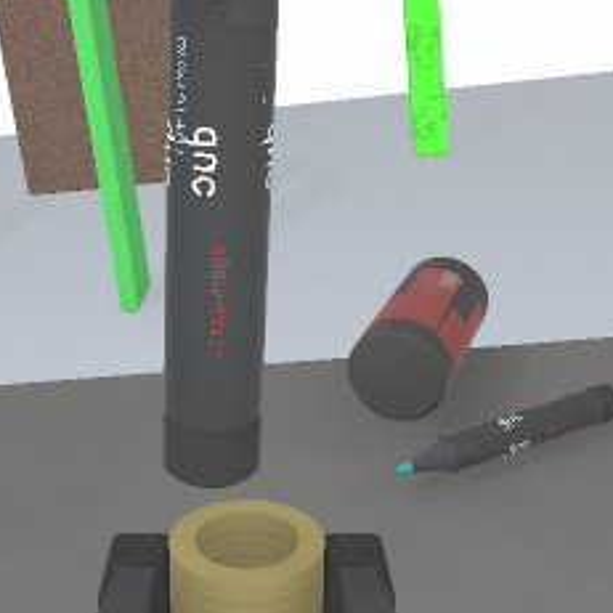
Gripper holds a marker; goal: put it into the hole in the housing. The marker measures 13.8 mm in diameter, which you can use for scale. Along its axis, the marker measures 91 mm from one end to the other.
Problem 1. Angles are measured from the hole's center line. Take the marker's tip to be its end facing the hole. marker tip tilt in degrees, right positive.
-2
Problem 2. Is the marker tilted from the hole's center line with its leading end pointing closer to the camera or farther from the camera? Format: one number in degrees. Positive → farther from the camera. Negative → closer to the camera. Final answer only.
0
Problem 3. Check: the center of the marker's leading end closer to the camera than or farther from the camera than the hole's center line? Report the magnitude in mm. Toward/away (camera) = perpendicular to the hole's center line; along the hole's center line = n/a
farther, 2.6 mm
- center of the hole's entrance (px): [246, 538]
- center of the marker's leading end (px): [211, 467]
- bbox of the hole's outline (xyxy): [194, 511, 299, 568]
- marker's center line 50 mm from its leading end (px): [220, 116]
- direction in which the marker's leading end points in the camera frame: [-0.03, 0.96, 0.28]
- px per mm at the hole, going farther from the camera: 3.8
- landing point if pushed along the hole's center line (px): [211, 529]
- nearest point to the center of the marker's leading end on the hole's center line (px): [246, 476]
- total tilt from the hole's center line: 2°
